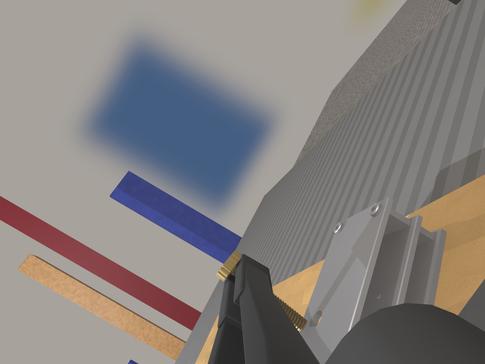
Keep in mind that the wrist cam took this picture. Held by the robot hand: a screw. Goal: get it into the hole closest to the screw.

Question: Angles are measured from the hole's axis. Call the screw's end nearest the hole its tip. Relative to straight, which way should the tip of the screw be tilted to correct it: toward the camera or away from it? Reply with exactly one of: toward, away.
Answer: away

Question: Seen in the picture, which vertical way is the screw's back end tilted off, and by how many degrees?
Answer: Up, 9°

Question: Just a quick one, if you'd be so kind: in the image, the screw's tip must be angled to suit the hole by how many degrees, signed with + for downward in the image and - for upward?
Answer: -9°

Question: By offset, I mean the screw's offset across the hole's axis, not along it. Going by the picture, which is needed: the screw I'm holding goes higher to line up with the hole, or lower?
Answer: higher

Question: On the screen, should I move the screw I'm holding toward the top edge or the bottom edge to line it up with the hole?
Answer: top

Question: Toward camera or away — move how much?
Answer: 4.2 mm toward the camera.

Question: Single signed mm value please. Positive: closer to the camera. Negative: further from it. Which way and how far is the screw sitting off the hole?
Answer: -4.2
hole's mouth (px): (317,318)
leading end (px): (303,326)
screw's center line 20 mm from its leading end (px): (266,296)
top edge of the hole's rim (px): (320,310)
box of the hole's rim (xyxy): [312, 310, 321, 326]
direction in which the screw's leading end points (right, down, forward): [0.79, 0.59, -0.17]
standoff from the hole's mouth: 2.2 mm
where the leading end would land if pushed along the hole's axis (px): (307,328)
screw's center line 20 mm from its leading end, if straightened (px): (264,303)
